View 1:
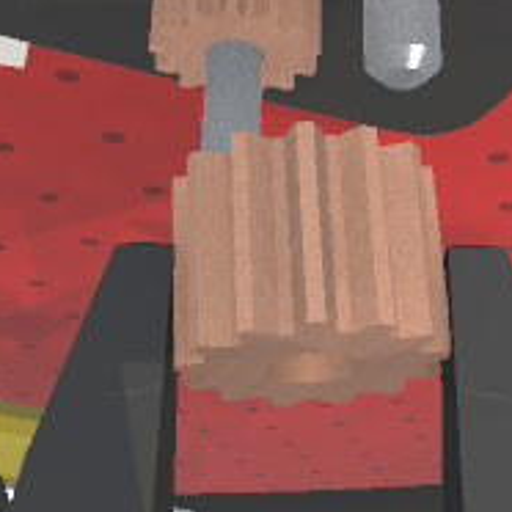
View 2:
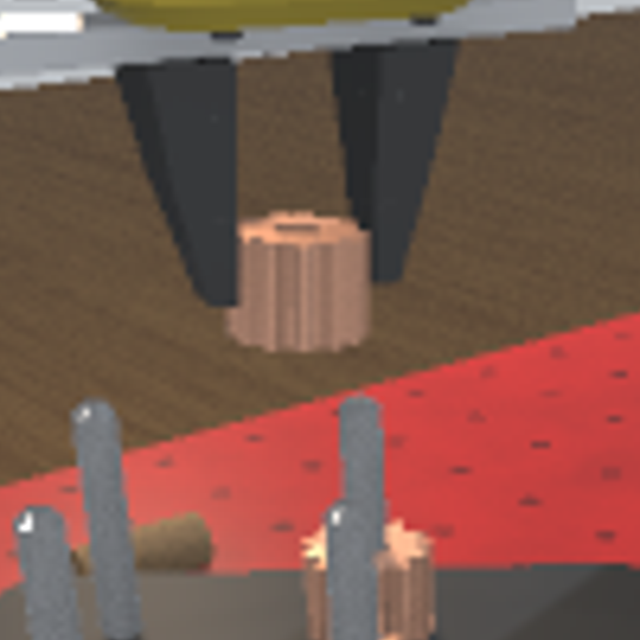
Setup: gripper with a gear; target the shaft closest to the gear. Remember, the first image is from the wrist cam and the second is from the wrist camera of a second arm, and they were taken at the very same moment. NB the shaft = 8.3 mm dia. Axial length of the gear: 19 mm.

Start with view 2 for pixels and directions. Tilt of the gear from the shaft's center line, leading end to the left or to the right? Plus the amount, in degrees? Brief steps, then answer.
Leading end at (297, 332)
10 mm back along its center line: (296, 279)
If it were straight, that would be at (293, 279)
The difference has a component of 3.4 px to the right
At about 5.51 px/mm, that's 3.4 / 5.51 = 0.6 mm
Its rear end leans asin(0.6 / 10) = 3° that way, so its leading end points to the left
Final answer: Left, 3°

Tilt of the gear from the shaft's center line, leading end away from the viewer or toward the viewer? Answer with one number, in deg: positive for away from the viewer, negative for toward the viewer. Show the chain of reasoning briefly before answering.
If it were straight, the gear would be seen about 73° from end-on
It's seen about 74° from end-on
Its rear end leans 74 - 73 = 1° away from the viewer, so its leading end points toward the viewer
Final answer: -1

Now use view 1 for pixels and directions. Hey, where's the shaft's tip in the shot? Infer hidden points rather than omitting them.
(403, 78)

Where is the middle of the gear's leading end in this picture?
(302, 183)

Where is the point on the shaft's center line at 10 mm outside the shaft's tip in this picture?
(406, 162)

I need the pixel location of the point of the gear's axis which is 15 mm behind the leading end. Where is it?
(311, 326)

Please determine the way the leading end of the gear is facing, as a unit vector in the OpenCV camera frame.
[-0.05, -0.80, 0.60]

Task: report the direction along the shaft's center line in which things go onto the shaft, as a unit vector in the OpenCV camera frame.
[0.01, -0.80, 0.60]

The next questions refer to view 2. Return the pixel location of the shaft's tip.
(359, 398)

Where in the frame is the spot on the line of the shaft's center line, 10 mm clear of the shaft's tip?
(356, 348)

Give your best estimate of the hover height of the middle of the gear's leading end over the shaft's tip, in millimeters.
13.8 mm

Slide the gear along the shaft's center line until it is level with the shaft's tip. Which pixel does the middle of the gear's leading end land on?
(302, 403)

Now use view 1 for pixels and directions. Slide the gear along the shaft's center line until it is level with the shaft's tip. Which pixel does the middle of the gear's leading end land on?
(304, 64)
